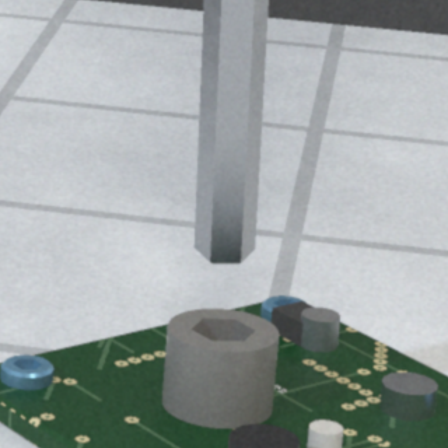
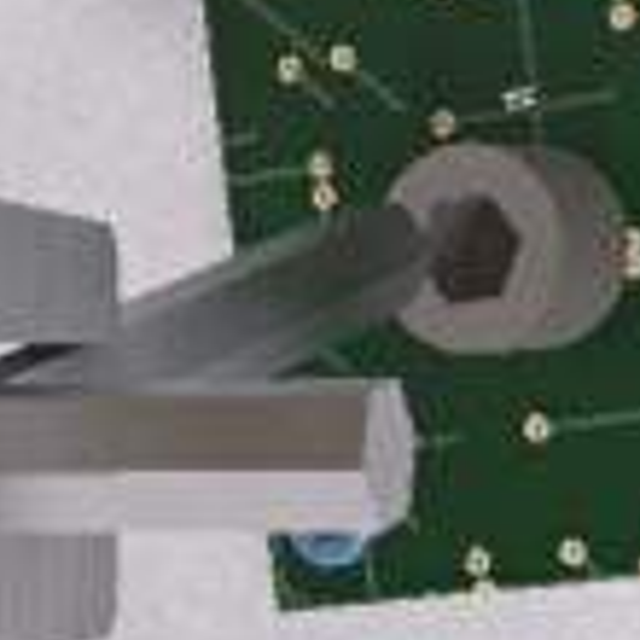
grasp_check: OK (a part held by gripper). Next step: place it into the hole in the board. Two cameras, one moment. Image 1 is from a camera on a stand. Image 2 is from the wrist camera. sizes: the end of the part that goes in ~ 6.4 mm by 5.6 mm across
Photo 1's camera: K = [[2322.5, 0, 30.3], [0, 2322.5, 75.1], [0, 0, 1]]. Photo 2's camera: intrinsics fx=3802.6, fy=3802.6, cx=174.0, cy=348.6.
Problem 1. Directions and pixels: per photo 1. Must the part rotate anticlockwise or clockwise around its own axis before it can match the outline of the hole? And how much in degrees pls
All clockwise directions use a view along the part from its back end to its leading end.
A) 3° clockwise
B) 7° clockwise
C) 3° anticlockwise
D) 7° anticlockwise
D

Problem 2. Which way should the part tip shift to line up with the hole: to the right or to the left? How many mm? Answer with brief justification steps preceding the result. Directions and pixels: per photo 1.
Leading end at (224, 251), hole at (223, 329)
Gap along the axis ≈ 8.7 mm
Pushed straight in, it lands at (218, 327)
Its miss has a component of 5.4 px to the left
Scale that way ≈ 9.44 px/mm
Offset = 5.4 / 9.44 = 0.6 mm
Answer: right, 0.6 mm

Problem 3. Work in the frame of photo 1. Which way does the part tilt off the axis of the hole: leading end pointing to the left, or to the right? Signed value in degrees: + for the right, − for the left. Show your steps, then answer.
Leading end at (224, 251)
20 mm back along its center line: (232, 85)
If it were straight, that would be at (239, 69)
The difference has a component of 5.8 px to the left
At about 9.83 px/mm, that's 5.8 / 9.83 = 0.6 mm
Its back end leans asin(0.6 / 20) = 2° that way, so its leading end points to the right
Answer: 2

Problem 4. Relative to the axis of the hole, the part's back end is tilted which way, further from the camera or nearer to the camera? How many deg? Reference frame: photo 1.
nearer, 13°
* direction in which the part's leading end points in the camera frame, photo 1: [0.00, 0.88, 0.48]
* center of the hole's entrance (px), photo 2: (467, 248)
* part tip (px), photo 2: (382, 254)
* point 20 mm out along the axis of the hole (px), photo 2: (288, 251)
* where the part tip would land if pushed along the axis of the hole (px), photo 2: (457, 252)

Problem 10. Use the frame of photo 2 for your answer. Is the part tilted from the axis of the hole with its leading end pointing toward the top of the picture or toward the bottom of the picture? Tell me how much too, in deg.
up, 9°
